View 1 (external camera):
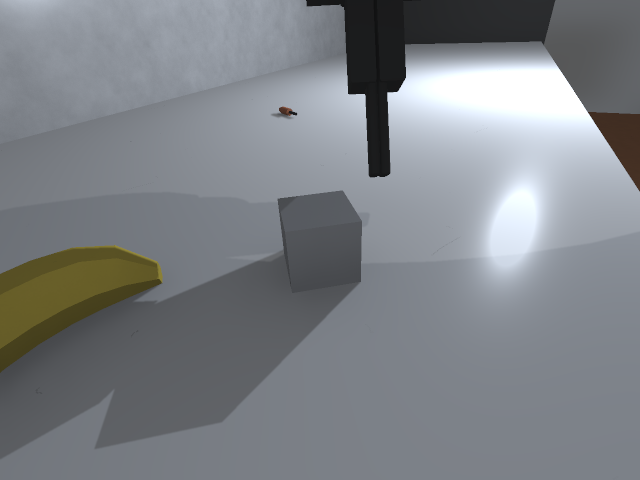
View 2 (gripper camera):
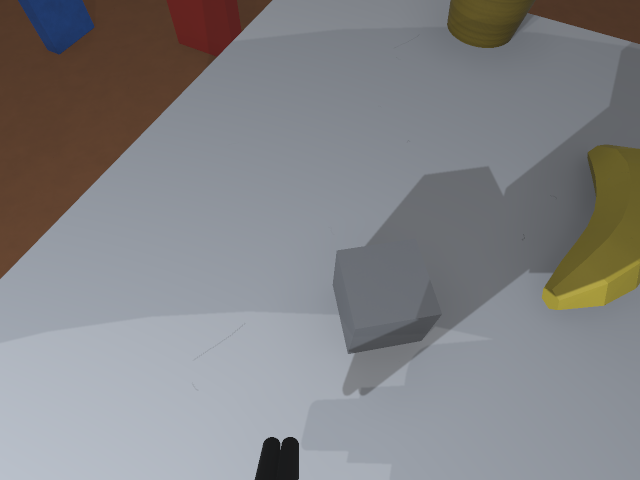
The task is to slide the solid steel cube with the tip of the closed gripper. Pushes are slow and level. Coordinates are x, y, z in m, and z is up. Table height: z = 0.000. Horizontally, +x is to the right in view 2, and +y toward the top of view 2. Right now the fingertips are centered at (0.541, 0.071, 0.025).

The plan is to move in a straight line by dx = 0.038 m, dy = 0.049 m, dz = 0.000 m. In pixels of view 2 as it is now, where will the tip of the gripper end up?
(377, 327)

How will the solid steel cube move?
It slides along with almost no turn.
